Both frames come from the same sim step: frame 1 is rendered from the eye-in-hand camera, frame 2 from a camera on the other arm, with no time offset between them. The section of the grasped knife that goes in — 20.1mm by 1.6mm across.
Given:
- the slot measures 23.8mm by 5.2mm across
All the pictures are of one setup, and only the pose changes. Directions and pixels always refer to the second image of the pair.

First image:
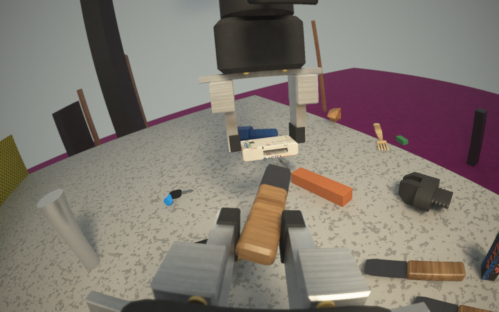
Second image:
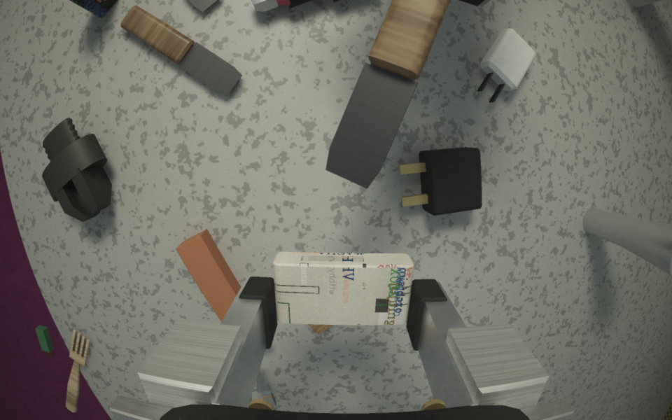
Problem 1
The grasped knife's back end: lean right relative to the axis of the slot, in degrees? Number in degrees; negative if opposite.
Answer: 21
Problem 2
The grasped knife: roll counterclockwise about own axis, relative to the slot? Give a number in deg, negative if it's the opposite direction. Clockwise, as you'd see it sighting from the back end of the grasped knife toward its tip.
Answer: -16
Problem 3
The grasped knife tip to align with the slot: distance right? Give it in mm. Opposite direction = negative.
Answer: -4.5
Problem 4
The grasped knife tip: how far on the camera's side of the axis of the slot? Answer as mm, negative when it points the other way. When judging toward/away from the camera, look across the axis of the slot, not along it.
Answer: -2.0

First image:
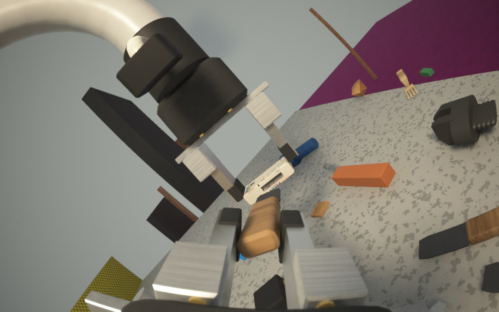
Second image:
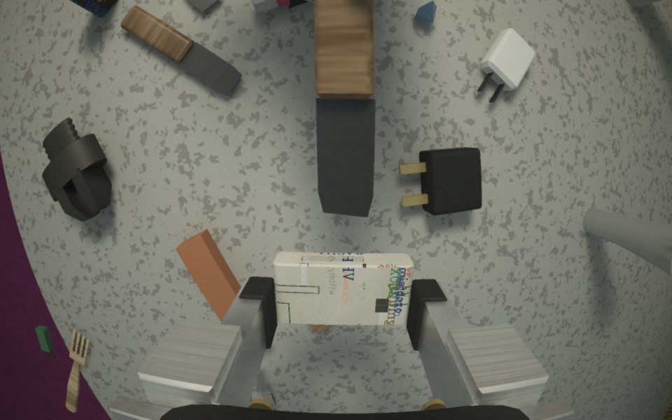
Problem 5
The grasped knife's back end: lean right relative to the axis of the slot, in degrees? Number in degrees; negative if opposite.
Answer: -1
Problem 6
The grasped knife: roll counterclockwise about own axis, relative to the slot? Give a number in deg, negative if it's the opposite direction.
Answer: -16
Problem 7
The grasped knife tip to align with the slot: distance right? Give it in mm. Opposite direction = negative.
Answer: -4.4
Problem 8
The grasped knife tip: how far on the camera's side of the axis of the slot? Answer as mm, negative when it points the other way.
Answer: -0.6

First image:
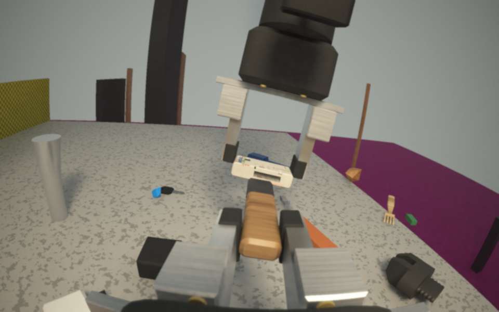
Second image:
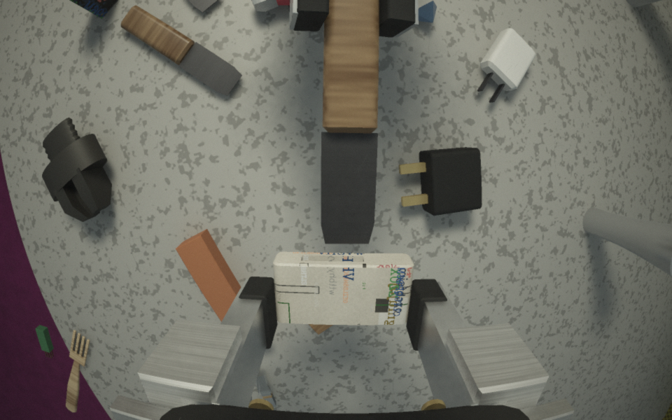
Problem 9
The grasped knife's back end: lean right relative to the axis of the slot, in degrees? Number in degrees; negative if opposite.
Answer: 0
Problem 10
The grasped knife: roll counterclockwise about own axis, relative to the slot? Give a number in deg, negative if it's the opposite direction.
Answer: 3
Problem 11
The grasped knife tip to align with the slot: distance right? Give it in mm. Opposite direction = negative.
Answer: -5.4
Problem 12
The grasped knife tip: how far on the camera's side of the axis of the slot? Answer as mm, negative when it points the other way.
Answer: -2.5

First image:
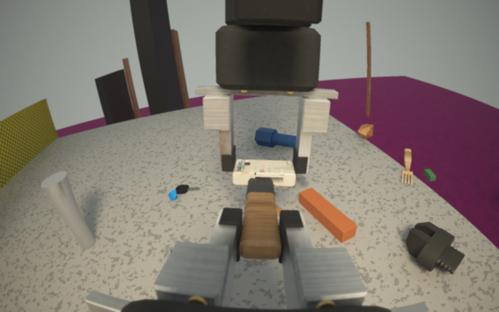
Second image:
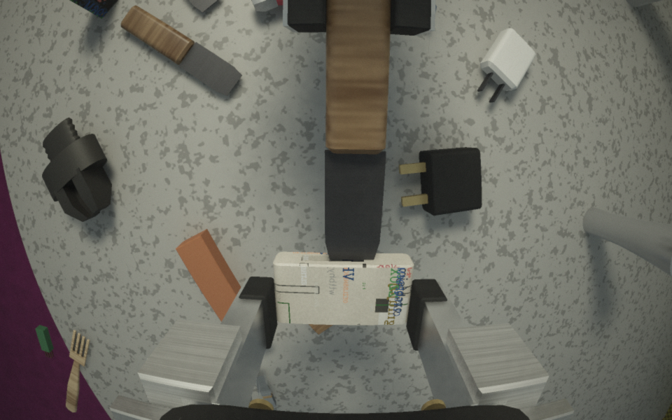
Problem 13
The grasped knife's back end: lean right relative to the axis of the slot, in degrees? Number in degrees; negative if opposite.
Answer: 0
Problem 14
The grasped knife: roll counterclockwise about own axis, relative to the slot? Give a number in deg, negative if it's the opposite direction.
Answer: -1
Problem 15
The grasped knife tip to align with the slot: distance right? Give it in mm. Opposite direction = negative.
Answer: -7.3
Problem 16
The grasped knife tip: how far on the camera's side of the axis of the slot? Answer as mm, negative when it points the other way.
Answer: 0.9
